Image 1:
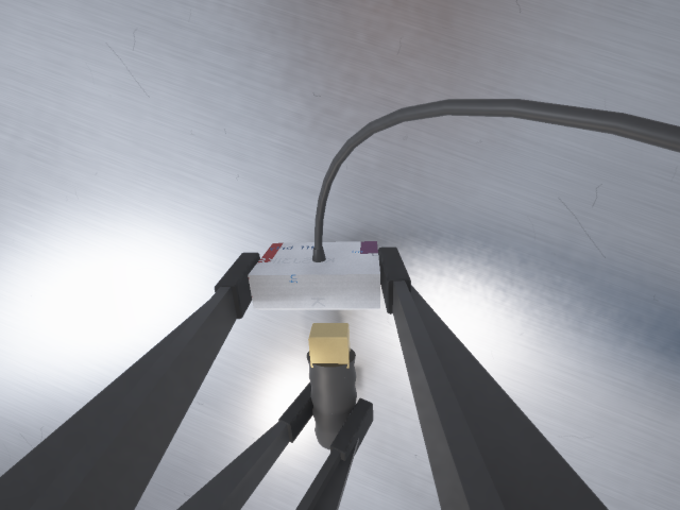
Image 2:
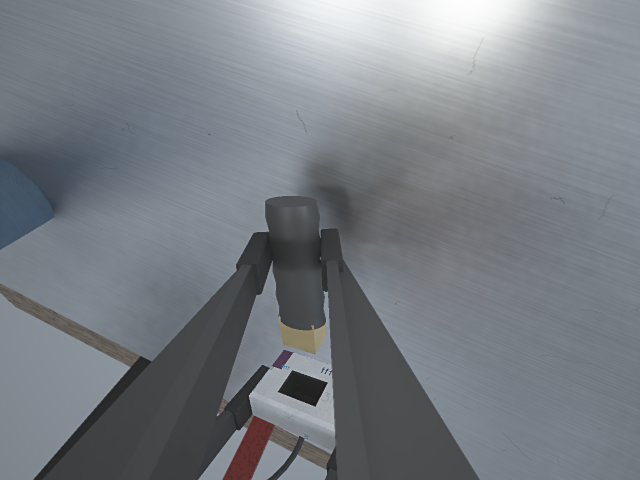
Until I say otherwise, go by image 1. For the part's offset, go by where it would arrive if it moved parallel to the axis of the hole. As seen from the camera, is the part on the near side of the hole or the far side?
far

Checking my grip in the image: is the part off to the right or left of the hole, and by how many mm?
Right, 2.4 mm

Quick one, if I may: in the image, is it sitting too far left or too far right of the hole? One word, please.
right

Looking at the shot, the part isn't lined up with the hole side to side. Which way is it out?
Right
